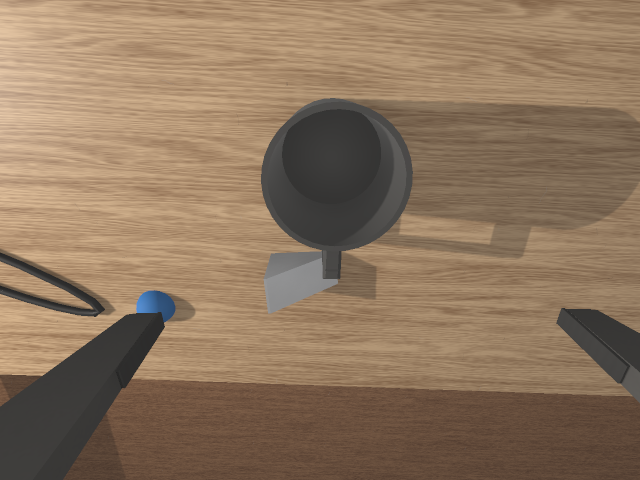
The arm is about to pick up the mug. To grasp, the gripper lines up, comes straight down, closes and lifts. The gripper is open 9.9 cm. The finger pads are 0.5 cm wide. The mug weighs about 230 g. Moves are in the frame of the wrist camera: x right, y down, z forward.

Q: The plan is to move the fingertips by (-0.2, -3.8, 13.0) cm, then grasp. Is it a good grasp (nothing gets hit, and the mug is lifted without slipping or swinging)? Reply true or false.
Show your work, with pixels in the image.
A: Open fingertips: (255, 211) and (410, 210)
Their height above the table: 6.5 cm
Way in: clear.
The fingers overlap it by 2.1 cm from their tips.
Width at the pads: 7.1 cm
Once gripped, the pads press on it about 30° from head-on.
Weight: about 230 g
Center of mass: (332, 173), 1.8 cm horizontally from the middle of where it's gripped
The pads can hold that.
Answer: true

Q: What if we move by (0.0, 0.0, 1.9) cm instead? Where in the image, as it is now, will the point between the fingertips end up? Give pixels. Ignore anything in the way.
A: (353, 303)

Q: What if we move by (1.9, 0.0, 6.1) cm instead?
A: (388, 284)

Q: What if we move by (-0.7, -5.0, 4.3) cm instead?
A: (328, 160)

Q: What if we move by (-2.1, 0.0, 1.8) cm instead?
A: (284, 303)

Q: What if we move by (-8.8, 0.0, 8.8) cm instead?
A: (168, 277)

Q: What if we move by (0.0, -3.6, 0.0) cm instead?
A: (360, 175)

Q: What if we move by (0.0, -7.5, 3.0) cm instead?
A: (350, 74)

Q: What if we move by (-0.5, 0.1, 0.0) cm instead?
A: (340, 319)
